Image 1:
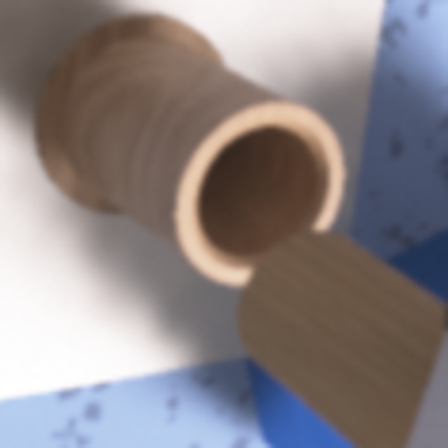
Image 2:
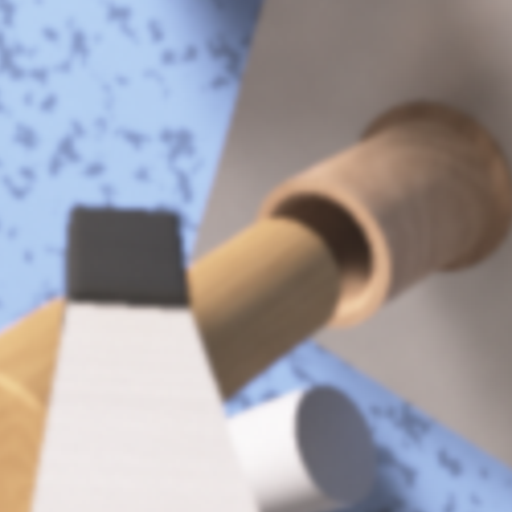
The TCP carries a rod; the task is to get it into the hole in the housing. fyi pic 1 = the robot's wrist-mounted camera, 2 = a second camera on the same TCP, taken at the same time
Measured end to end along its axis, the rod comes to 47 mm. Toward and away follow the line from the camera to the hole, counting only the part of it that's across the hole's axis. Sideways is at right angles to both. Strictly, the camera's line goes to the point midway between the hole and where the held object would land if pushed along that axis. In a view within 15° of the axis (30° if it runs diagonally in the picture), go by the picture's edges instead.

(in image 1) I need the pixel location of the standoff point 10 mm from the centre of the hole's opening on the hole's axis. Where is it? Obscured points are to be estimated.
(324, 233)

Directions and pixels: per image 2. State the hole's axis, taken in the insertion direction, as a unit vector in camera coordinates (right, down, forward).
[0.63, -0.20, 0.75]

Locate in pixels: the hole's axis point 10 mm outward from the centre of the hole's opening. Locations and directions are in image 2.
(267, 284)

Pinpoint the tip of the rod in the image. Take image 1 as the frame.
(294, 293)

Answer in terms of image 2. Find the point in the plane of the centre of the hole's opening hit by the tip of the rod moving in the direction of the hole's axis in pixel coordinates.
(355, 234)

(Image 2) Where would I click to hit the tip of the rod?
(295, 270)

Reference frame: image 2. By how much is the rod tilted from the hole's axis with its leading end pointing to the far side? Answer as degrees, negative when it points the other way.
+1

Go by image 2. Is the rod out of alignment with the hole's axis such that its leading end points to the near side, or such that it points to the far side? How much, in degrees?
1° to the far side

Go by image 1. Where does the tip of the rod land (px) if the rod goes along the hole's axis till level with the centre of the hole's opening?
(225, 244)

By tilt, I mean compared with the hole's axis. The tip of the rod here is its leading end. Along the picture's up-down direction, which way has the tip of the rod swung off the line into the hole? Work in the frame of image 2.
Upward

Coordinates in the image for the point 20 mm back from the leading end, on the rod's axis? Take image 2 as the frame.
(184, 349)

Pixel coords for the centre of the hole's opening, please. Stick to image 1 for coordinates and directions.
(263, 194)

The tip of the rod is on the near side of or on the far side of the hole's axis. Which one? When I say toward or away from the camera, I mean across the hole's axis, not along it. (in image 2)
near side

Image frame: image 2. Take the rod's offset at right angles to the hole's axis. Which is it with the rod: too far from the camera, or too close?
Too close to the camera, 5.3 mm.

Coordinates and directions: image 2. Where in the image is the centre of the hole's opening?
(319, 253)

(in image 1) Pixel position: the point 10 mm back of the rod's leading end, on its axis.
(357, 341)

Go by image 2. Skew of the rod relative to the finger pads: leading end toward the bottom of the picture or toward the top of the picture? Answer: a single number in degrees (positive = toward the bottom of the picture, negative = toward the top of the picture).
0
